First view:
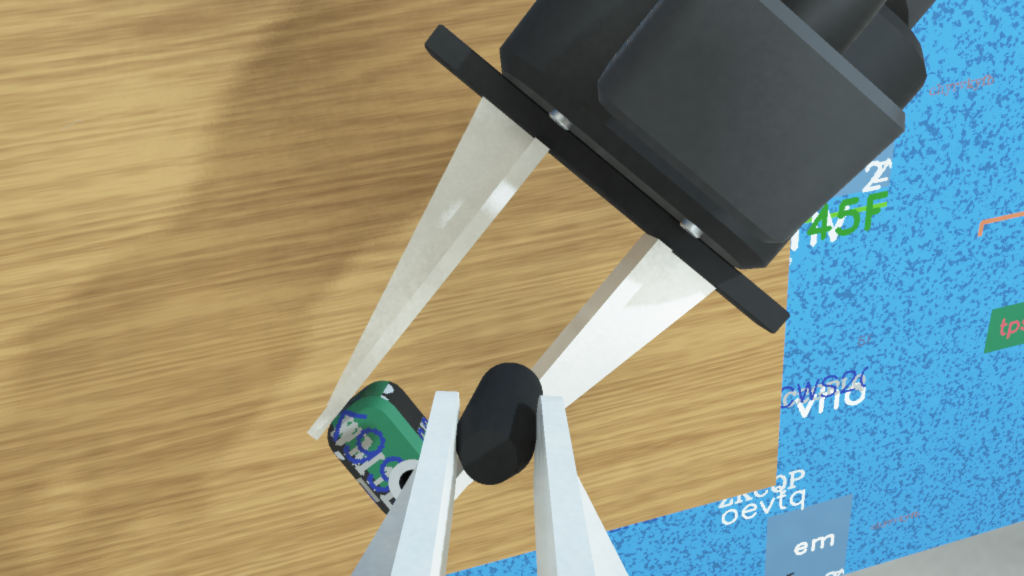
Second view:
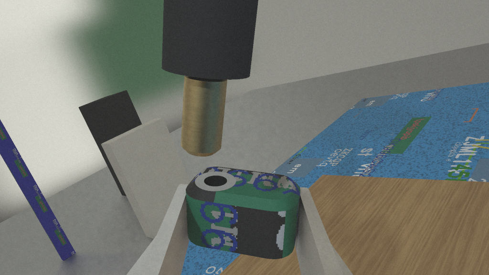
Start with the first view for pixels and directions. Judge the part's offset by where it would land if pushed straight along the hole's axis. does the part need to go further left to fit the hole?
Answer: yes
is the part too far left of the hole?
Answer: no
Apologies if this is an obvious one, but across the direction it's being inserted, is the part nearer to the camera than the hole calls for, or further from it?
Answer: nearer
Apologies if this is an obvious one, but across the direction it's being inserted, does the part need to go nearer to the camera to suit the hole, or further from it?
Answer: further
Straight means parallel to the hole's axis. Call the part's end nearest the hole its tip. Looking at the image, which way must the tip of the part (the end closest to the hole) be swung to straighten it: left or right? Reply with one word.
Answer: left
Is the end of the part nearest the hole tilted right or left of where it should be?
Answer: right
